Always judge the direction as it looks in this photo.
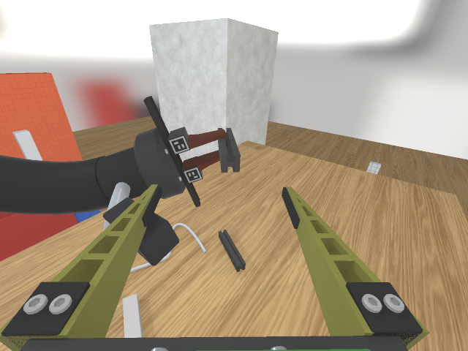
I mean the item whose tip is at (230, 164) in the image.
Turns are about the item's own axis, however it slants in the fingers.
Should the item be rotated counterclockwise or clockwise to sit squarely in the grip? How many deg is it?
18° counterclockwise
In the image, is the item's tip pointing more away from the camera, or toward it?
toward
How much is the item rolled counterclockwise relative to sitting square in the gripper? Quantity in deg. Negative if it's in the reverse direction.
-18
